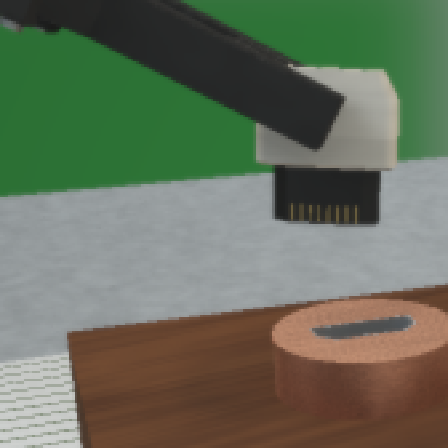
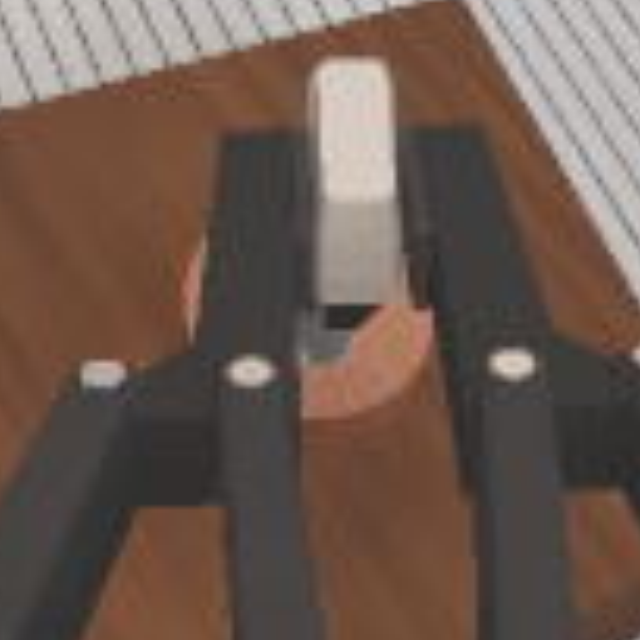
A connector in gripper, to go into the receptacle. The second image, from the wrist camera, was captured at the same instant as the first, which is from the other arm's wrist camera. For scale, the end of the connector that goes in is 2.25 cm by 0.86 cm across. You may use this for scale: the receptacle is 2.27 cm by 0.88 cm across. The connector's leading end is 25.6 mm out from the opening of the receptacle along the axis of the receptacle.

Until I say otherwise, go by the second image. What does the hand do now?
Swing the connector's rear end 8° to the right, pivoting on its leading end. Roll it 22° anticlockwise, as seen from its rear end. Shift the connector 5 mm to the left and 6 mm further from the camera. Then slide it straight in.
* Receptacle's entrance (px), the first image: (365, 328)
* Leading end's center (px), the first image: (326, 221)
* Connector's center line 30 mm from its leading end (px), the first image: (329, 79)
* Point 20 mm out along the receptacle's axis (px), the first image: (362, 242)
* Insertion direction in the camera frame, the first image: [0.00, 0.94, 0.34]
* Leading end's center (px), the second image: (350, 263)
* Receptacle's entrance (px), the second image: (309, 301)
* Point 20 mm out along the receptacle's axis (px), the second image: (325, 239)
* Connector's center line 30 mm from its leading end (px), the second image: (355, 138)
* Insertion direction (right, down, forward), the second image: [-0.12, 0.62, 0.78]
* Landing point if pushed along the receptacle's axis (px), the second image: (327, 342)
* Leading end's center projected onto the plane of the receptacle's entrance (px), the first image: (331, 332)

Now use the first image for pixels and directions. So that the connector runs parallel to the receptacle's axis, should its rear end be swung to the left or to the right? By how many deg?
Left, 4°

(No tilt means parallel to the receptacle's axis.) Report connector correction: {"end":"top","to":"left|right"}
{"end":"top","to":"left"}

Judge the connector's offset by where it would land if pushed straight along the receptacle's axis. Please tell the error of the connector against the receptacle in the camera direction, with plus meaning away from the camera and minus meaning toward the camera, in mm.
-2 mm

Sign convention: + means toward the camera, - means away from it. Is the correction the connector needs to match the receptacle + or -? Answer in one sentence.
The correction is -.
